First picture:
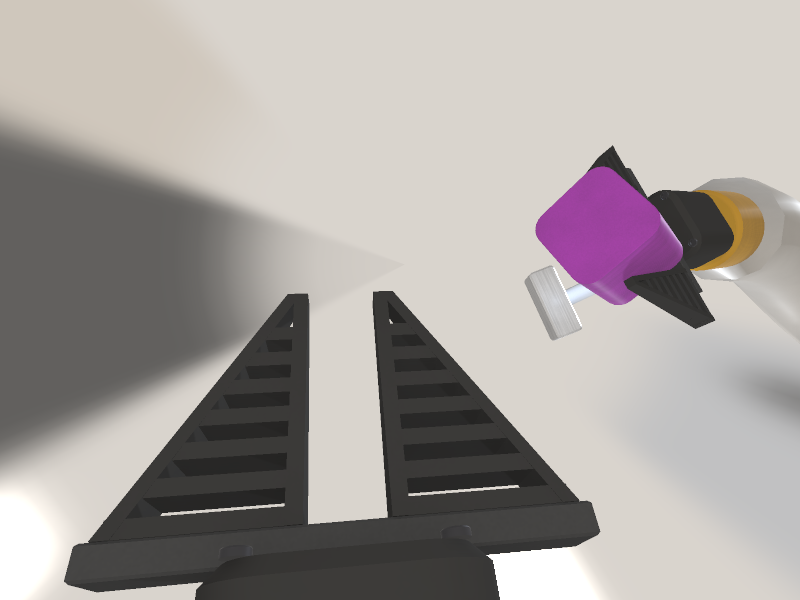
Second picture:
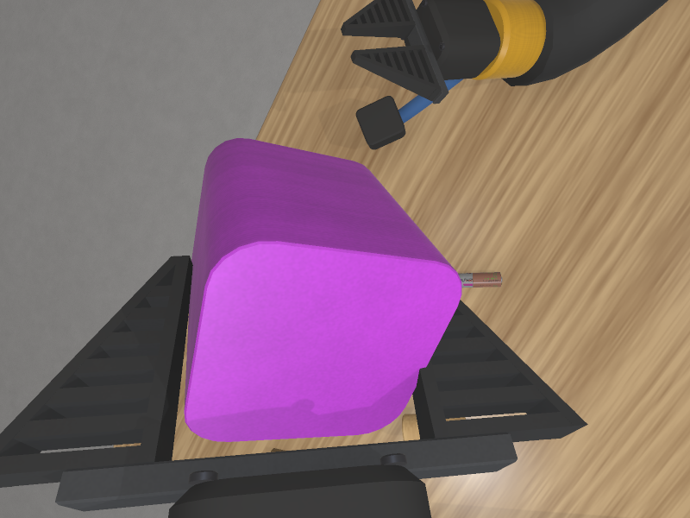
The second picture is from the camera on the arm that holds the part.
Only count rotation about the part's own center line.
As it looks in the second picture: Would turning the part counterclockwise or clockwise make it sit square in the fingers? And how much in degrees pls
Counterclockwise, 15°
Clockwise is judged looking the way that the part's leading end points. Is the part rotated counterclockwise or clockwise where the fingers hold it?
Clockwise
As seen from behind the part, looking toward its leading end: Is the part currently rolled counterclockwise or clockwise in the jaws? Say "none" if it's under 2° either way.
Clockwise
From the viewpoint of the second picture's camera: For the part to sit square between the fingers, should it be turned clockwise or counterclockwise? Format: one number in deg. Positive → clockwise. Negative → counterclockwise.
-15
